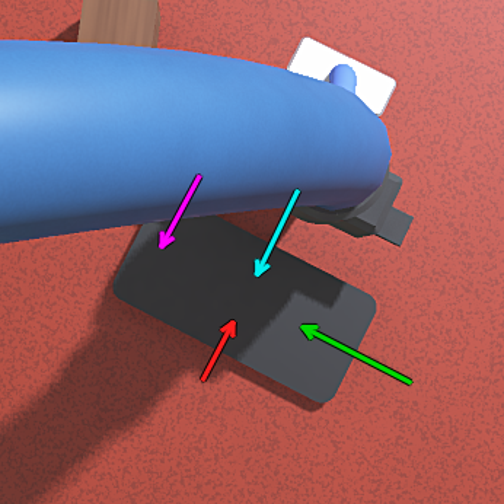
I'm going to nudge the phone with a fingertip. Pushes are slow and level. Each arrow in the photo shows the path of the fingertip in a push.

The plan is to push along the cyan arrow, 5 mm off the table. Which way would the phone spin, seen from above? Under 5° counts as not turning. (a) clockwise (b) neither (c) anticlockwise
b
